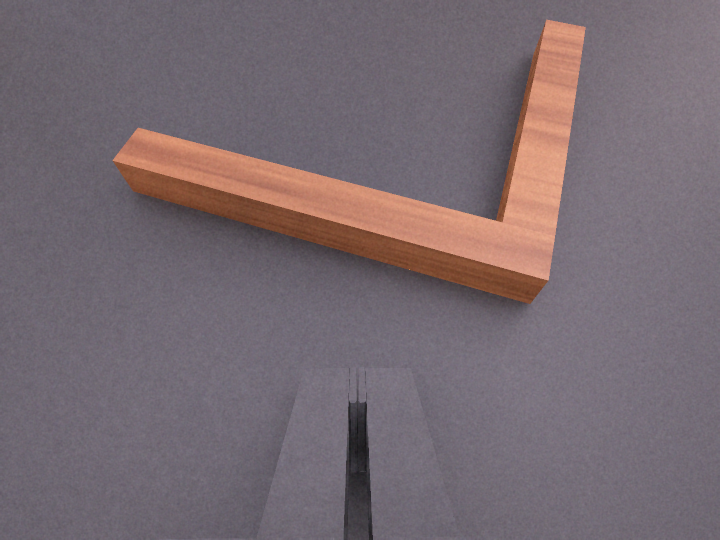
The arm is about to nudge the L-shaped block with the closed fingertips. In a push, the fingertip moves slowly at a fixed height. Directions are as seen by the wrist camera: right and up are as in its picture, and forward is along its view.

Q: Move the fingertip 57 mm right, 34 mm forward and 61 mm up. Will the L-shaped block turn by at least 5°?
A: Yes

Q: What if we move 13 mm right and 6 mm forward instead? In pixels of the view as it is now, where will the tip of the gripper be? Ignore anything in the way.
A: (401, 392)

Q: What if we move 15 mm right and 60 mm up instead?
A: (412, 178)
